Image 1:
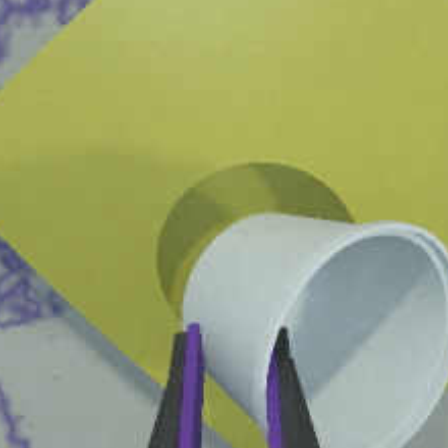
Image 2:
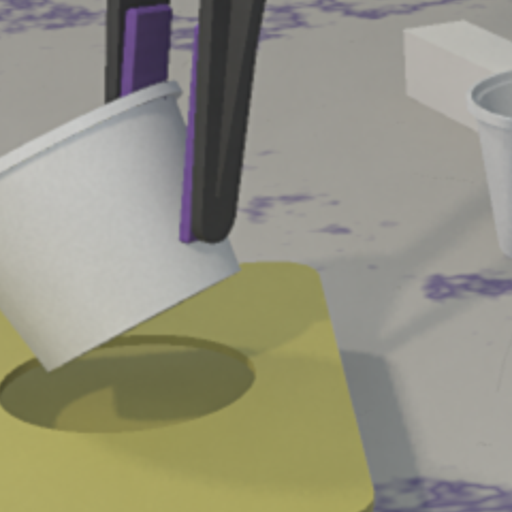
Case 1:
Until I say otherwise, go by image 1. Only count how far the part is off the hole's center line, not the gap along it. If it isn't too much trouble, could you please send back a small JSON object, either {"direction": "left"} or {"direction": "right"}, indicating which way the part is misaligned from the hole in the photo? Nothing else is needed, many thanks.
{"direction": "left"}

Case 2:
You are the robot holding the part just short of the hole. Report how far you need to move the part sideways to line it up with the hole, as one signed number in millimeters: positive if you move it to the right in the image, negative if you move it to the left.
+1.7 mm

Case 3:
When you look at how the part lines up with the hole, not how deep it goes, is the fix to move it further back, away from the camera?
No

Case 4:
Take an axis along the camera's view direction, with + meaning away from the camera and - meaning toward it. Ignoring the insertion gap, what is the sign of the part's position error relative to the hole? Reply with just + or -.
+

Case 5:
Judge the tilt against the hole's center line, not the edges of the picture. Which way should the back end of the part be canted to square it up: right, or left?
It should be canted left.

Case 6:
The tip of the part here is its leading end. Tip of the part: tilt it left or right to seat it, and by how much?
Right by 31°

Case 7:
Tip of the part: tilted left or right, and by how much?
Left by 31°
